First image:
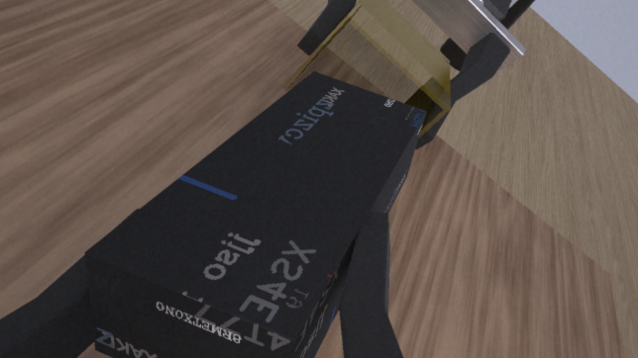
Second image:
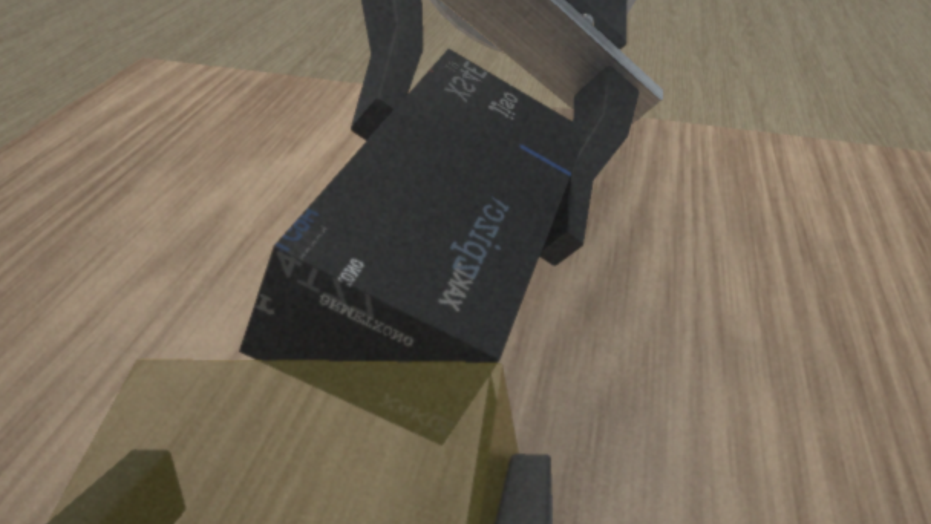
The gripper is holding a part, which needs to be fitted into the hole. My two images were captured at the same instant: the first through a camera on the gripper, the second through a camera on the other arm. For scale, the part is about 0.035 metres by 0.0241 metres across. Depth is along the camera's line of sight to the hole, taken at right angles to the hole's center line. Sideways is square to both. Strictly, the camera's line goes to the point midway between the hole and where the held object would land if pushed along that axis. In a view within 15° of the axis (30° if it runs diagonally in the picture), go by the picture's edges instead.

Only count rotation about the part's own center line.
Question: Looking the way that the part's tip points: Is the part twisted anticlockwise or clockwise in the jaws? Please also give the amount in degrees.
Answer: Clockwise, 16 degrees
